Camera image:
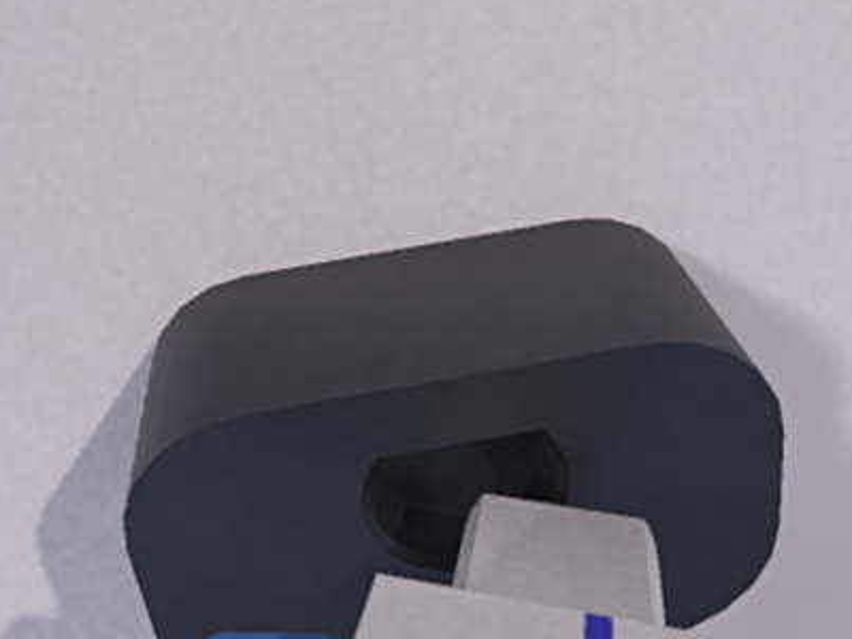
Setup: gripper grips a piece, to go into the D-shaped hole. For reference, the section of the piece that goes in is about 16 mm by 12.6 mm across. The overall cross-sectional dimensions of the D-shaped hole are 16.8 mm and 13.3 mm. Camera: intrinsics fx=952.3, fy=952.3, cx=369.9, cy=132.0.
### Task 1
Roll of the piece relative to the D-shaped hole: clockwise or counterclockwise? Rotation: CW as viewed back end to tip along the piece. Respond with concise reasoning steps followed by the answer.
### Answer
Across its tip, its midline runs from [464, 539] to [656, 572]
Matched to the D-shaped hole, that would run from [464, 554] to [656, 558]
So it's rolled about 10° clockwise
Answer: Clockwise
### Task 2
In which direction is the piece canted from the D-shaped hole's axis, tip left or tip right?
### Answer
Right
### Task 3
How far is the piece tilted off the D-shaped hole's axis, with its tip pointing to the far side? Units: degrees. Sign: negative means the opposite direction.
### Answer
+19
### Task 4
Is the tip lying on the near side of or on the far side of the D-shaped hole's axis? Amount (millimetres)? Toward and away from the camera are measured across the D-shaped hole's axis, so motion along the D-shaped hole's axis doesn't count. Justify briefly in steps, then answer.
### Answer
Tip at [558, 556], D-shaped hole at [466, 494]
Gap along the axis ≈ 4.8 mm
Pushed straight in, it lands at [543, 512]
Its miss has a component of 38.4 px to the far side
Scale that way ≈ 8.44 px/mm
Offset = 38.4 / 8.44 = 4.5 mm
Answer: Far side, 4.5 mm
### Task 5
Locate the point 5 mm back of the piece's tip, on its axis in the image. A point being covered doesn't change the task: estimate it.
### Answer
[556, 593]
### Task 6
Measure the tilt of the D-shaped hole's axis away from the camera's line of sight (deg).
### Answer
46 degrees
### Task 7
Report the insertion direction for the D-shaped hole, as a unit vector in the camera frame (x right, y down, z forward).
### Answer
[-0.09, -0.40, 0.91]
